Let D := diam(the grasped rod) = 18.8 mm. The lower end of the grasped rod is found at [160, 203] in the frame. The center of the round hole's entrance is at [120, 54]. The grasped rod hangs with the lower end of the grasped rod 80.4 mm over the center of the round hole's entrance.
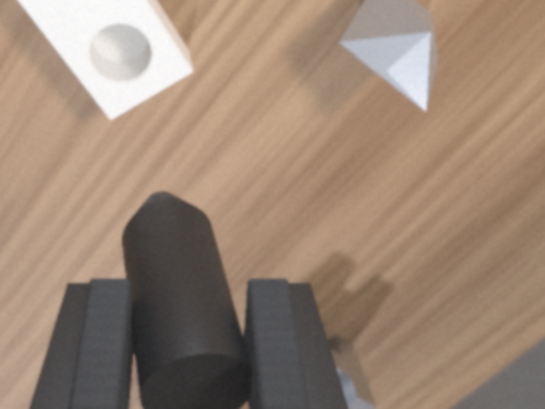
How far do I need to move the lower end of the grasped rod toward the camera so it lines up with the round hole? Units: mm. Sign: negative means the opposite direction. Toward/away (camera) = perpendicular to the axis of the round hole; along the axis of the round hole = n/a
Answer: 0.5
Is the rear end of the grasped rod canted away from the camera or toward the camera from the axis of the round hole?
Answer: away
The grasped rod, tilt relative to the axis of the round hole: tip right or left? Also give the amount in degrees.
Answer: left, 4°
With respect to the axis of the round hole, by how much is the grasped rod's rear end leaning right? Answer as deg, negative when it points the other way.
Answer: 4
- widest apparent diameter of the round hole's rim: 62 px
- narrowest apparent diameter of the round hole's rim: 58 px
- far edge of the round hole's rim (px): [122, 82]
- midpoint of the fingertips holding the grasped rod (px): [188, 311]
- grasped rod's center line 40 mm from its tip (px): [189, 347]
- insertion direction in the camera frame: [-0.09, -0.58, 0.81]
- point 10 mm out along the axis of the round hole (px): [120, 67]
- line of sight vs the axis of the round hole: 23°
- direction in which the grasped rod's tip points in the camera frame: [-0.15, -0.60, 0.78]
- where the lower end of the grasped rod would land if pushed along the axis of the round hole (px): [146, 54]
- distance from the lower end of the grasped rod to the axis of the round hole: 8.3 mm
